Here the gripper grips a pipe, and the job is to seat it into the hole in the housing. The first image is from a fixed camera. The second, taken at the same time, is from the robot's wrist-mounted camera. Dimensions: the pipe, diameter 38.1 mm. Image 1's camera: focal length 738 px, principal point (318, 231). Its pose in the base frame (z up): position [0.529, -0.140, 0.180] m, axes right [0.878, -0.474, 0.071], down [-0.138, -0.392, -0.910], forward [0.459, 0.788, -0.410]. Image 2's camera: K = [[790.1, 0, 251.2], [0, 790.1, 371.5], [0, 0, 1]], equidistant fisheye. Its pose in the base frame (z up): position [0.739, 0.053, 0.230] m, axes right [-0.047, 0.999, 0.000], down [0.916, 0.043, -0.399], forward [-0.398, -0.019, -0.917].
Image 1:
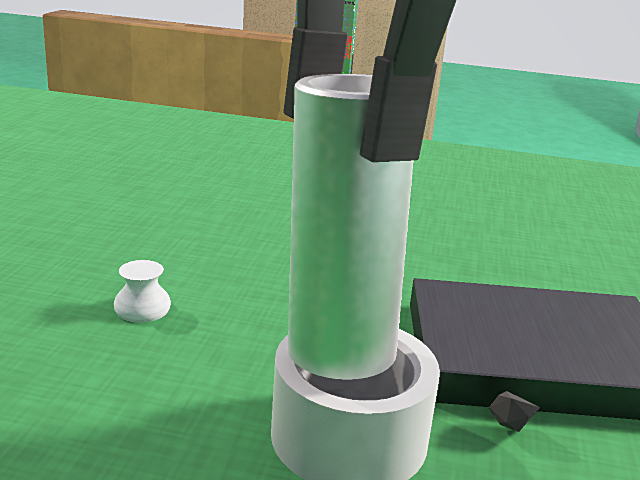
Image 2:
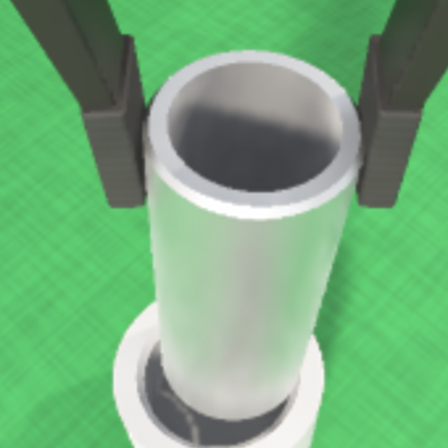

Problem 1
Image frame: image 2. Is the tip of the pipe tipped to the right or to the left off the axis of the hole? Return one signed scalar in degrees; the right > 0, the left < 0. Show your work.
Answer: Tip at (232, 353)
50 mm back along its center line: (241, 255)
If it were straight, that would be at (227, 255)
The difference has a component of 14.8 px to the right
At about 4.69 px/mm, that's 14.8 / 4.69 = 3.2 mm
Its top leans asin(3.2 / 50) = 4° that way, so its tip points to the left
Answer: -4

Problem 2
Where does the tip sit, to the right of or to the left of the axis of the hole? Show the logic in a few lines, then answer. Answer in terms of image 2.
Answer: Tip at (232, 353), hole at (217, 373)
Gap along the axis ≈ 3.5 mm
Pushed straight in, it lands at (232, 359)
Its miss has a component of 15.7 px to the right
Scale that way ≈ 3.66 px/mm
Offset = 15.7 / 3.66 = 4.3 mm
Answer: Right

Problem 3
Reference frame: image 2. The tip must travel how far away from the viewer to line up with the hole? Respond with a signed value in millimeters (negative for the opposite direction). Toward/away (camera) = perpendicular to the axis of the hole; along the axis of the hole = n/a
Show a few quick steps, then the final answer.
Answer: Image 2: tip at (232, 353), hole at (217, 373)
Image 1: tip at (342, 349), hole at (357, 361)
Let g be the gap along the axis, d the offset away from image 2's camera, and s the offset to the right in image 2
s ≈ 4.3 mm
In image 2 it looks 4.9 mm out along the axis: 0.4 g + 0.92 d - 0.02 s = 4.9
In image 1 it looks 3.2 mm out along the axis: 0.83 g - 0.37 d + 0.41 s = 3.2
Solving: g = 3.5 mm, d = 3.9 mm
Answer: -3.9
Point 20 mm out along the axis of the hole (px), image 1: (362, 311)
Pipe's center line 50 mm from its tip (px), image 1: (349, 215)
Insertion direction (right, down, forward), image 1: [-0.07, 0.91, 0.41]
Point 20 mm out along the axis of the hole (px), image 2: (214, 341)
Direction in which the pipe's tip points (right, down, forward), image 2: [-0.06, 0.40, 0.92]
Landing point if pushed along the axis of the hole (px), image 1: (341, 358)
